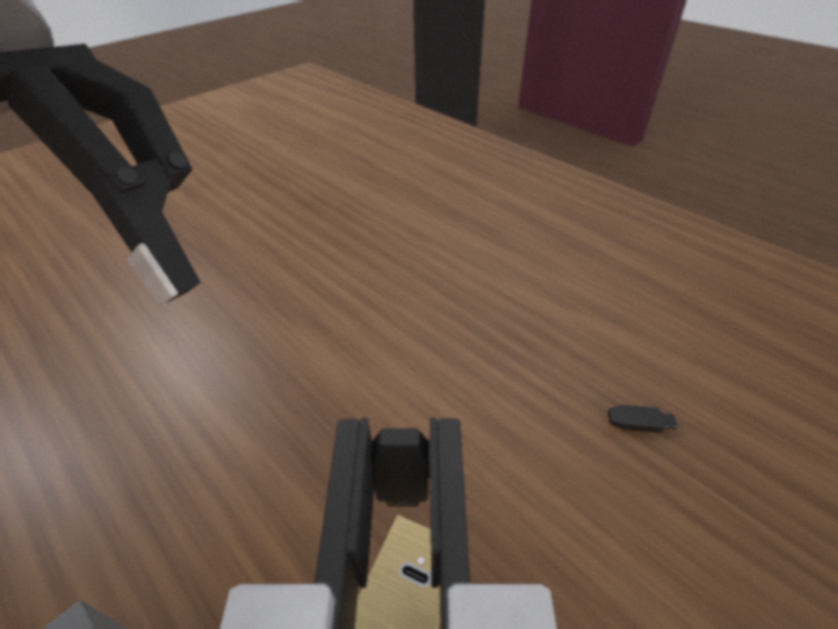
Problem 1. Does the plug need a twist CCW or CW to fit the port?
It needs a 24° twist CW.
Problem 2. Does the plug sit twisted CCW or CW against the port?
It sits twisted 24° CCW.
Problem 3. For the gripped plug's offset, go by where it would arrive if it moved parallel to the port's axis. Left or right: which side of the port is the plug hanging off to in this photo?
left
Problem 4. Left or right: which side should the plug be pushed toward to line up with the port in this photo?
right
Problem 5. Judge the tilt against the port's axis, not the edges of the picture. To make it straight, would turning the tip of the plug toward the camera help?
Yes
